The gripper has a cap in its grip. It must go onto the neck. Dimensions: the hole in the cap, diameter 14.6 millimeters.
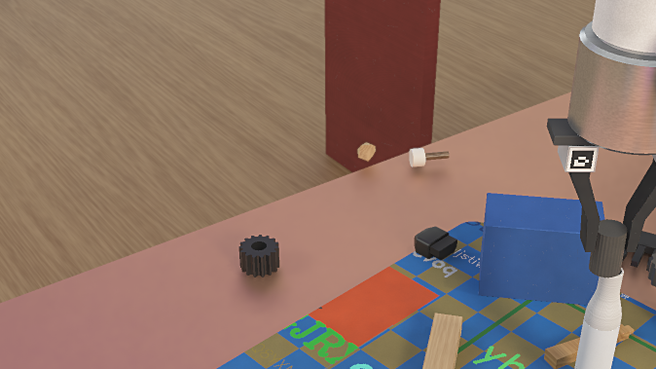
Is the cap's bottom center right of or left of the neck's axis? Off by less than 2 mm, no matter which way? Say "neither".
left

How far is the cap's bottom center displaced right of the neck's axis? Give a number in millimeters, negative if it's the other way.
-4.7

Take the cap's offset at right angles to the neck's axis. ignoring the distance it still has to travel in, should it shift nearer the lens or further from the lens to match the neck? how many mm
further from the lens, 1.9 mm

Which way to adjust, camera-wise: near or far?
Far.

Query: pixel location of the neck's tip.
(612, 270)

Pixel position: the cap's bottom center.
(604, 268)

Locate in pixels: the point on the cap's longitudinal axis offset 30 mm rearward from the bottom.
(610, 228)

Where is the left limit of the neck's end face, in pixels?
(600, 267)

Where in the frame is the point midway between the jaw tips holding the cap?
(607, 244)

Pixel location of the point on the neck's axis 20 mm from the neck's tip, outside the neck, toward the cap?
(617, 243)

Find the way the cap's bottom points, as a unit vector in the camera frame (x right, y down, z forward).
[0.03, 0.82, 0.57]

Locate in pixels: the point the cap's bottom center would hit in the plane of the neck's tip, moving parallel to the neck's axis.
(604, 270)

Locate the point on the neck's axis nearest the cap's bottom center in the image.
(612, 268)

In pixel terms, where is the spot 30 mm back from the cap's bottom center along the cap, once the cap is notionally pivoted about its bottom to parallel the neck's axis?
(612, 228)
